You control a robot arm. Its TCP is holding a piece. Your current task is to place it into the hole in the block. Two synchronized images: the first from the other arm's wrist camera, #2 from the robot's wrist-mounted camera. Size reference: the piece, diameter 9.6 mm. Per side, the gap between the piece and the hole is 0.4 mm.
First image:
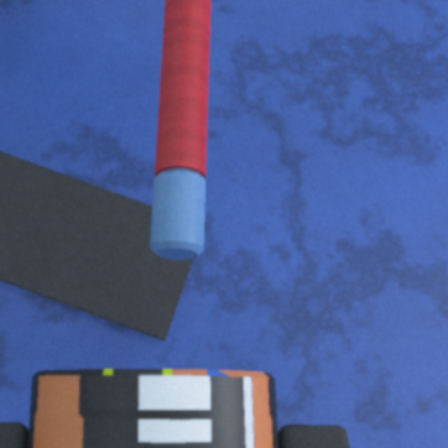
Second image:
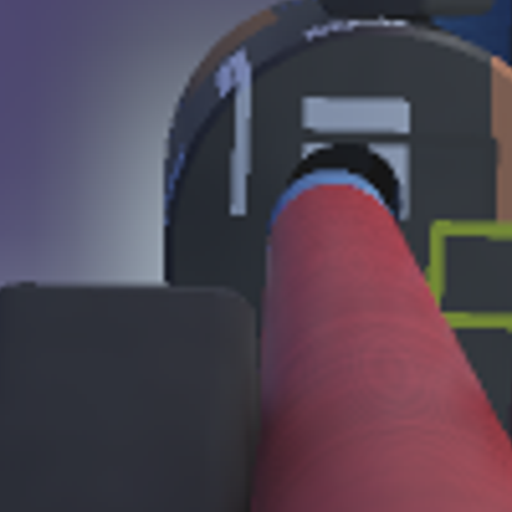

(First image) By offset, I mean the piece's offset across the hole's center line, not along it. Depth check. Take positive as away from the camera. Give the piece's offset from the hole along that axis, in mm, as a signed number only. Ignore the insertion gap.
+3
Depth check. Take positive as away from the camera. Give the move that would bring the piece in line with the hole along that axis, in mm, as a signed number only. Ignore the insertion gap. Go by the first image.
-3
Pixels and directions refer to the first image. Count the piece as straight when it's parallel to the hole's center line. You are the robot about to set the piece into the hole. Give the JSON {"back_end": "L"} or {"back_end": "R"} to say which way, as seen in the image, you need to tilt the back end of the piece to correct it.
{"back_end": "L"}
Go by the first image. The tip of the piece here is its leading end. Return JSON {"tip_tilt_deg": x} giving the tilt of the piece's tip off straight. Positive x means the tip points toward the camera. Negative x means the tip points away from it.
{"tip_tilt_deg": 3}
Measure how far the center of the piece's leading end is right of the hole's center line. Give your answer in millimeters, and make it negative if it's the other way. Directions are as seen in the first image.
0
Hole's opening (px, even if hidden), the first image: [175, 373]
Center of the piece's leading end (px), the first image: [176, 254]
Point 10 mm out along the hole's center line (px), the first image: [175, 313]
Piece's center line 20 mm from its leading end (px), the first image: [181, 152]
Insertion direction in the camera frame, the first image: [-0.01, 0.97, -0.26]
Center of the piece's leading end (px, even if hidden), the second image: [330, 233]
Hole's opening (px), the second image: [343, 203]
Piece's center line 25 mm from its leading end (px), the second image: [337, 267]
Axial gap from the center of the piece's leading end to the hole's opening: 21 mm
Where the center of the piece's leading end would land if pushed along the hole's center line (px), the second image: [314, 197]
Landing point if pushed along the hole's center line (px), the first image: [177, 374]
